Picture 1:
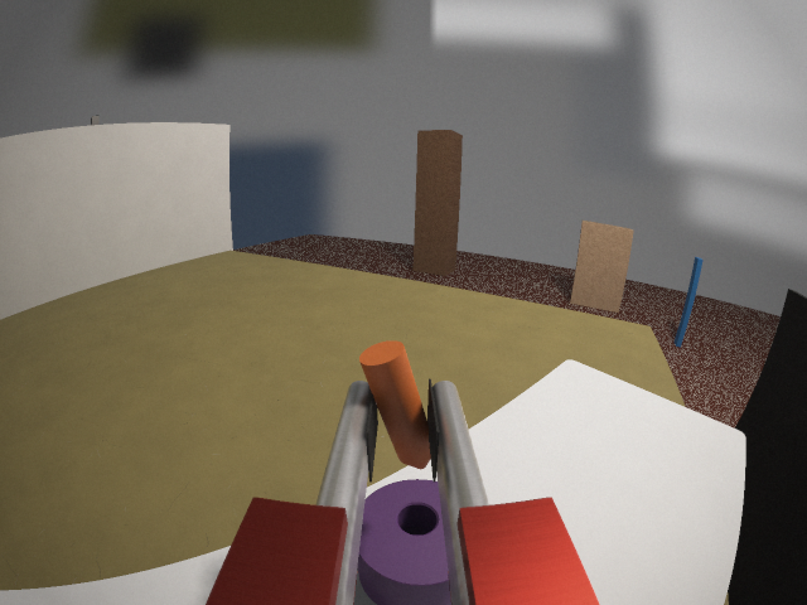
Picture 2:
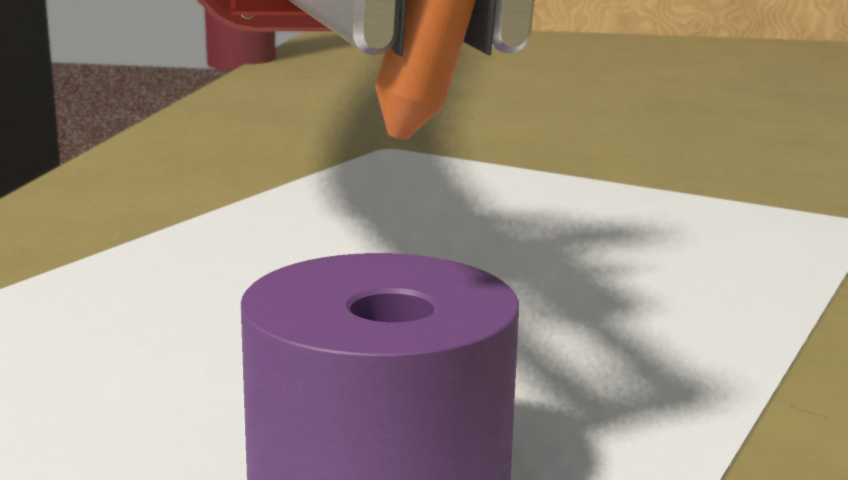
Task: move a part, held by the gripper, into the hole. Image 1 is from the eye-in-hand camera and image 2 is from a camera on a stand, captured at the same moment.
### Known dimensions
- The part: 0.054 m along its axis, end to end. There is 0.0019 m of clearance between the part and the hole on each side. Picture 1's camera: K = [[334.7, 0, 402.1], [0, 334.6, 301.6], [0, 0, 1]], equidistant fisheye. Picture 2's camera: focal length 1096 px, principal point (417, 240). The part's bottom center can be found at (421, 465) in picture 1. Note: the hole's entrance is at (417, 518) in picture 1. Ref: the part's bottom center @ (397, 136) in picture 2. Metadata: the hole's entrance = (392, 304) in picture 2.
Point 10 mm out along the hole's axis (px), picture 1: (418, 506)
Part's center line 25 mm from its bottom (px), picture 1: (405, 421)
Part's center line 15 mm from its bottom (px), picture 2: (417, 67)
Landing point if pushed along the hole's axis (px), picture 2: (395, 305)
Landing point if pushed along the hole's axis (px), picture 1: (416, 516)
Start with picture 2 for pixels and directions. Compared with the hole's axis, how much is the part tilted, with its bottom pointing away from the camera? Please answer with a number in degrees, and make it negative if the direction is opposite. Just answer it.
-6.5
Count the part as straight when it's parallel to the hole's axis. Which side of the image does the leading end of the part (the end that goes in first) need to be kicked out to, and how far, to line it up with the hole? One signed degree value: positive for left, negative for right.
-15.6°
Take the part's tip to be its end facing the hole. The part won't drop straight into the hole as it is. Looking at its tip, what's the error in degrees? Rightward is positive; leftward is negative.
-15.6°
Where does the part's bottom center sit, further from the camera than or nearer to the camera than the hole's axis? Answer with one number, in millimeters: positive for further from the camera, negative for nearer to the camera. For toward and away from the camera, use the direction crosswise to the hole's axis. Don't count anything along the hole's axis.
-0.8
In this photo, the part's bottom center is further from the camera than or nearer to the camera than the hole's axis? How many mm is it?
0.8 mm nearer
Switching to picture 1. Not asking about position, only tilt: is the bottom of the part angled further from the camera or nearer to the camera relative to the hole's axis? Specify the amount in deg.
2.5° further
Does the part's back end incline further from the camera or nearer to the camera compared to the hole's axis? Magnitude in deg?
2.5° nearer
